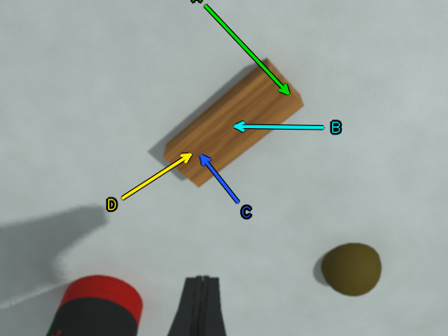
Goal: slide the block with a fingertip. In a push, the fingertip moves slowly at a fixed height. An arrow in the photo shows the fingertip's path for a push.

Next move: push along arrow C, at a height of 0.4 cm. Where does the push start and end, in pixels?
From (237, 201) to (201, 156)

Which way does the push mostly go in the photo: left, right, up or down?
up

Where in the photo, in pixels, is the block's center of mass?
(231, 125)

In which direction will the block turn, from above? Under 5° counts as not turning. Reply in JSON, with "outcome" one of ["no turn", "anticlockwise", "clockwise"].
{"outcome": "clockwise"}
